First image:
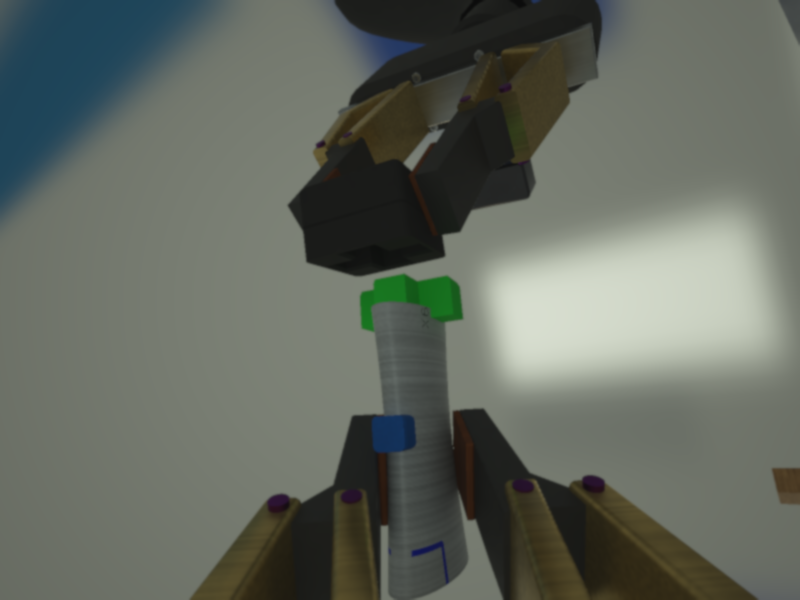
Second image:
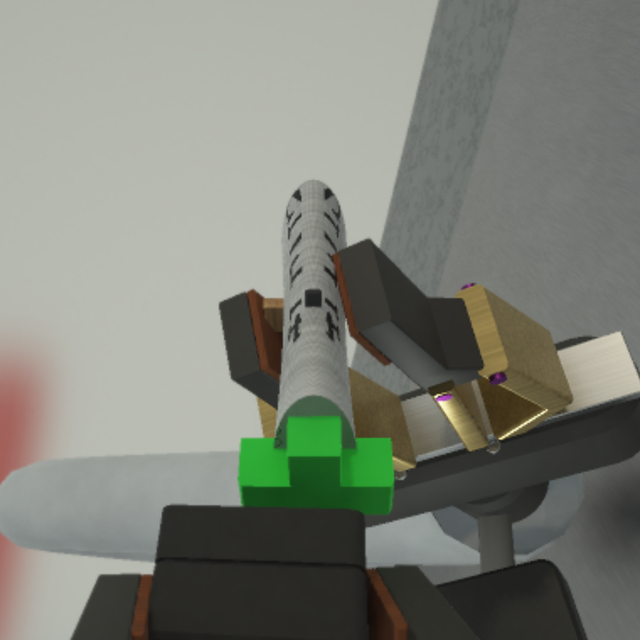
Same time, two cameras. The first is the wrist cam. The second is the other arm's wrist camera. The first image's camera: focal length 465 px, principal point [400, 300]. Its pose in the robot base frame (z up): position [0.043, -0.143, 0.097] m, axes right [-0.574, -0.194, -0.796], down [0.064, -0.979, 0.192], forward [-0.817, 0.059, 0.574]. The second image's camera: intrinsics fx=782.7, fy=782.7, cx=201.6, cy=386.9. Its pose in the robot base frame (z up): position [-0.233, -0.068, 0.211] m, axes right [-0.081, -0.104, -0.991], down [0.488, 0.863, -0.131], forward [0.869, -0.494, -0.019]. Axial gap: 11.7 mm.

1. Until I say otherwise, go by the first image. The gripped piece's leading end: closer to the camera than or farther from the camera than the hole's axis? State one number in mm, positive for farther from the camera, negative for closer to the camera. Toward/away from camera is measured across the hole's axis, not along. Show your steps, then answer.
The first image: tip at [409, 287], hole at [379, 259]
The second image: tip at [315, 500], hole at [267, 551]
Let g be the gap along the axis, d the offset away from the first image's camera, and s the offset to the right in the first image
s ≈ 8.5 mm
In the first image it looks 10.4 mm out along the axis: 0.97 g + 0.24 d - 0.01 s = 10.4
In the second image it looks 9.2 mm across the axis (right is positive): -0.47 d + 0.88 s = 9.2
Solving: g = 11.7 mm, d = -3.7 mm
Final answer: -3.7
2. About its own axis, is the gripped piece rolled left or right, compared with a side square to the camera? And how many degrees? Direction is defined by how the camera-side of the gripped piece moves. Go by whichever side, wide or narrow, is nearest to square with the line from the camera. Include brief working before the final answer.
Across its tip, its midline runs from [368, 294] to [452, 279]
Square to the camera, that would run from [363, 290] to [454, 283]
So it's rolled about 22° left
Final answer: 22 deg left
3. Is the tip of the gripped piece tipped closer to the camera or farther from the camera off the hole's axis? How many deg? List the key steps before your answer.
If it were straight, the gripped piece would be seen about 80° from end-on
It's seen about 75° from end-on
Its rear end leans 80 - 75 = 5° closer to the camera, so its tip points farther from the camera
Final answer: 5 deg farther
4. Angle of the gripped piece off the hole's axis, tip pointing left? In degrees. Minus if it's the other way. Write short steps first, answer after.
Tip at [409, 287]
50 mm back along its center line: [421, 445]
If it were straight, that would be at [430, 442]
The difference has a component of 9.6 px left
At about 3.24 px/mm, that's 9.6 / 3.24 = 3.0 mm
Its rear end leans asin(3.0 / 50) = 3° that way, so its tip points right
Final answer: -3
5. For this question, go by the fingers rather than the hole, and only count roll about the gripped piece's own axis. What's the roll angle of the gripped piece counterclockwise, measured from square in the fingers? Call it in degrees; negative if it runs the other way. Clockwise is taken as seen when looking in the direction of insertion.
+26
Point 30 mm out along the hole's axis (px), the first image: [391, 346]
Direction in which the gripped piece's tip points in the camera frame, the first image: [-0.07, -0.97, 0.24]
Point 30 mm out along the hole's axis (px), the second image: [274, 425]
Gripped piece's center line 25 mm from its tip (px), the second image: [314, 409]
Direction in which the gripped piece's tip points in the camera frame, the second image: [-0.09, 0.74, -0.67]
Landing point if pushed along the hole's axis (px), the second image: [314, 553]
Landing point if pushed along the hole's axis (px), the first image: [404, 252]
